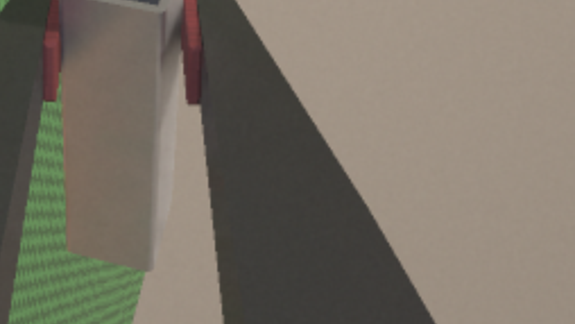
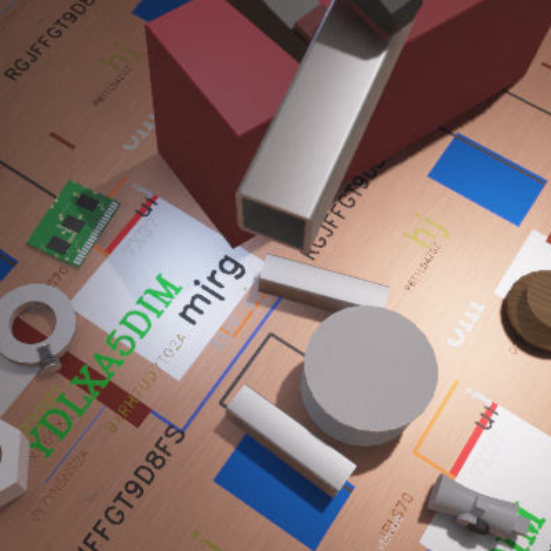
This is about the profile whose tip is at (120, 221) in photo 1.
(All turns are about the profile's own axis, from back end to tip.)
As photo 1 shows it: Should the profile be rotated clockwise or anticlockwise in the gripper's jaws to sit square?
Anticlockwise

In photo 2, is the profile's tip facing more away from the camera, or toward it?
Toward

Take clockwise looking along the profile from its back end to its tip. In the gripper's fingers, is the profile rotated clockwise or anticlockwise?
Clockwise

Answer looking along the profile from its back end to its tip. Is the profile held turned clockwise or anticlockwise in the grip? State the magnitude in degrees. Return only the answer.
14° clockwise
